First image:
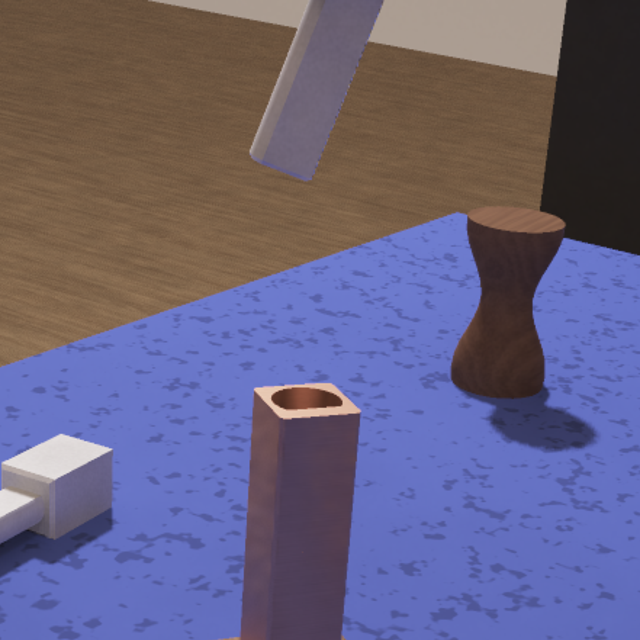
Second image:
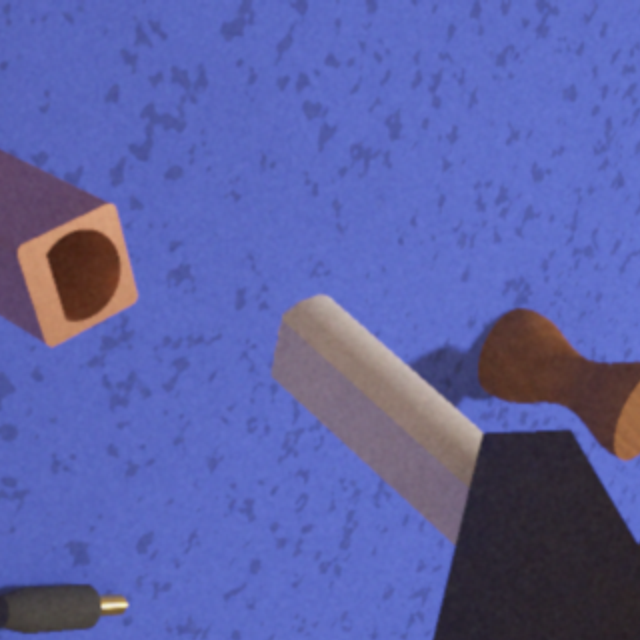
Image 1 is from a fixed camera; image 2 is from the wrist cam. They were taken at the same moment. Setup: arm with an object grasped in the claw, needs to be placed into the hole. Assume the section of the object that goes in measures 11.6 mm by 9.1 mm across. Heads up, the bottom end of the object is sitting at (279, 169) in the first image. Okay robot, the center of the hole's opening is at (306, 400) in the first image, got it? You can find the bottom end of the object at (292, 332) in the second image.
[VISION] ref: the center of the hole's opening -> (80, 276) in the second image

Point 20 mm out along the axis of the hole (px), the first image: (314, 295)
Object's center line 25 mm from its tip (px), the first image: (334, 29)
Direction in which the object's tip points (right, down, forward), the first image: [-0.39, 0.88, 0.26]
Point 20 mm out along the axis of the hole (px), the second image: (171, 326)
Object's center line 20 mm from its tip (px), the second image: (415, 443)
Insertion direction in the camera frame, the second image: [-0.73, -0.44, 0.52]
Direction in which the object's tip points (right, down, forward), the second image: [-0.71, -0.66, 0.25]
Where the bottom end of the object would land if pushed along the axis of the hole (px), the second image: (78, 221)
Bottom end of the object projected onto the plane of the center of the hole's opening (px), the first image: (265, 399)
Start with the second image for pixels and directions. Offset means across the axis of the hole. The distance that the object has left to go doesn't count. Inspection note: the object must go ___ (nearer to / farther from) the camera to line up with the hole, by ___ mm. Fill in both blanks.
Farther from, 4 mm
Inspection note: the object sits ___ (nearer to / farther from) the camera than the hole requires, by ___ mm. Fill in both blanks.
Nearer to, 4 mm
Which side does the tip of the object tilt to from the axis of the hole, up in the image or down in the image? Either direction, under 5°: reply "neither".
Up
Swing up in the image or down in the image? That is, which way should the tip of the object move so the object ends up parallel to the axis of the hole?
Down
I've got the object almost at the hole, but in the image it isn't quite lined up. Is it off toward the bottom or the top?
top
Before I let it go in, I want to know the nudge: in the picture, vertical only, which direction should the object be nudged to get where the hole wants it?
Down
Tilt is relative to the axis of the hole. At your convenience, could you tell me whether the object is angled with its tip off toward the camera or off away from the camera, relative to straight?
Toward
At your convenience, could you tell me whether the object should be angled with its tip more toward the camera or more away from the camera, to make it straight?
Away
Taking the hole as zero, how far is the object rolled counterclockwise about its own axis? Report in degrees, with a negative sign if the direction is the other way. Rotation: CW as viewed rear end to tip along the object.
-2
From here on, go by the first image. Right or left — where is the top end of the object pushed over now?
It is pushed over to the right.
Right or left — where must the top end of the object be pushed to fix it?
It must be pushed to the left.
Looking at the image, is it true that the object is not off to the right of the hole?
Yes
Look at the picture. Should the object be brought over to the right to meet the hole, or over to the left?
right
